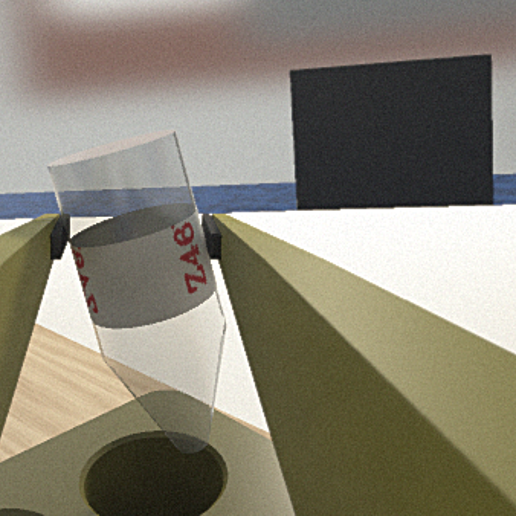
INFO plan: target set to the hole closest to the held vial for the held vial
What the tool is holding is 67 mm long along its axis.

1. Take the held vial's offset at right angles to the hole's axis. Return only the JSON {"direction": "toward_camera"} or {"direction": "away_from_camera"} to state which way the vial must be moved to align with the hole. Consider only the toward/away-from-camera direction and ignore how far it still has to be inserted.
{"direction": "toward_camera"}
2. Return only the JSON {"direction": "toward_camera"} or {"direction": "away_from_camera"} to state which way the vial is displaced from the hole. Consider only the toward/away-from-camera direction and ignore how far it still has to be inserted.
{"direction": "away_from_camera"}
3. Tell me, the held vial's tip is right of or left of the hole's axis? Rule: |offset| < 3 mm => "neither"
Right
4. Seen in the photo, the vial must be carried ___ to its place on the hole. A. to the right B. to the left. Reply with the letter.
B
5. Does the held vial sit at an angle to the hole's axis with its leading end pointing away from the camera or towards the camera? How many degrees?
Towards, 1°
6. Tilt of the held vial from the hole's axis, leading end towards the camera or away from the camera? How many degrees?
Towards, 1°
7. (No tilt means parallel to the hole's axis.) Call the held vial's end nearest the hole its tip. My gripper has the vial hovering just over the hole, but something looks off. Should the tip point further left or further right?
Further left.
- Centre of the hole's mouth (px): [153, 474]
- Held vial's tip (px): [193, 443]
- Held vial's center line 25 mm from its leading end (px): [163, 336]
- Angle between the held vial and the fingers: 92°
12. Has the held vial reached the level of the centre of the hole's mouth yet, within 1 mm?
Yes
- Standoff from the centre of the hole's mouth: 0.8 mm
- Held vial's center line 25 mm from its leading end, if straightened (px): [184, 334]
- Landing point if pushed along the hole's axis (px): [193, 446]
